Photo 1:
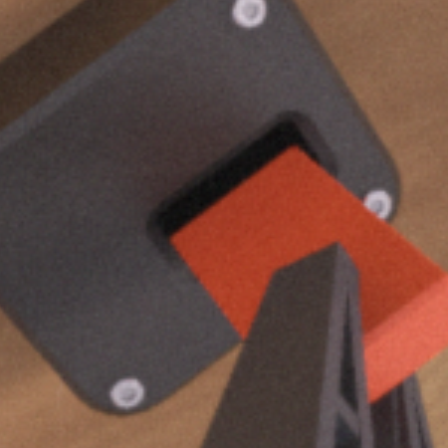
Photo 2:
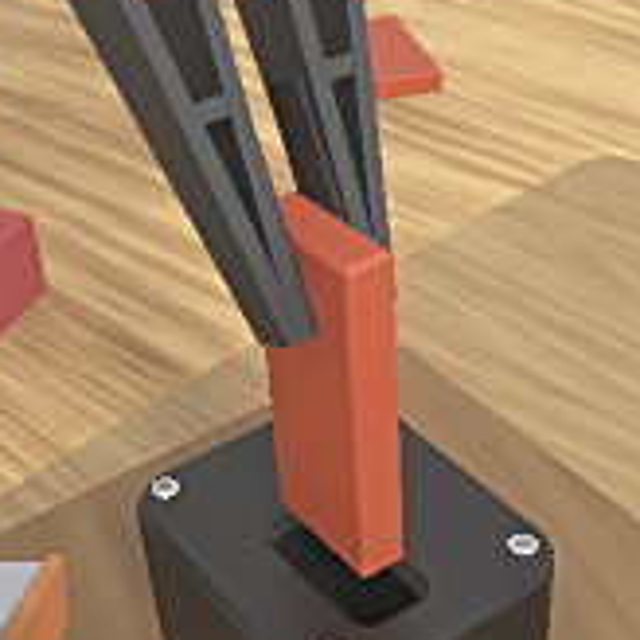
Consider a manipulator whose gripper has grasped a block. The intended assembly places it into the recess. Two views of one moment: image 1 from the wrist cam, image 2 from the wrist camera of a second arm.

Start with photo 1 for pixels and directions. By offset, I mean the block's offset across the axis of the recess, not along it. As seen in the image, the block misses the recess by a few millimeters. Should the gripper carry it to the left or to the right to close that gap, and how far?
To the right, 1.2 mm
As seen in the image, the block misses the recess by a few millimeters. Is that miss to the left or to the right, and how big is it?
To the left, 1.2 mm
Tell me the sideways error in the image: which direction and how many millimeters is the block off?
Left, 1.2 mm
